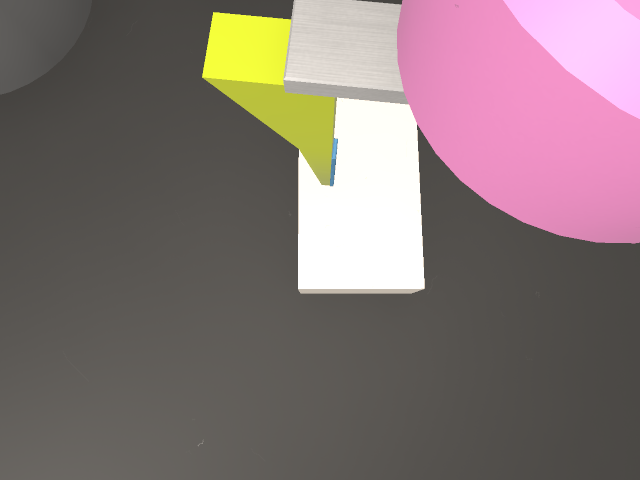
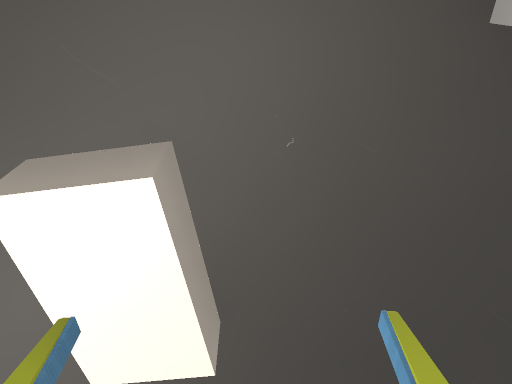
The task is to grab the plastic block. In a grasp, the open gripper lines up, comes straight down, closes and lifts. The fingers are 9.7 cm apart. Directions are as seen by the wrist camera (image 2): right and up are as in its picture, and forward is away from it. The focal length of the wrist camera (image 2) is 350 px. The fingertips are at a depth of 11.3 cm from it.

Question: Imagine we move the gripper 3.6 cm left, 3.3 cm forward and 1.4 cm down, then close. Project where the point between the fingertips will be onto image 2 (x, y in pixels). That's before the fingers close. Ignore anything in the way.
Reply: (149, 325)

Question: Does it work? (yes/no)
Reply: yes
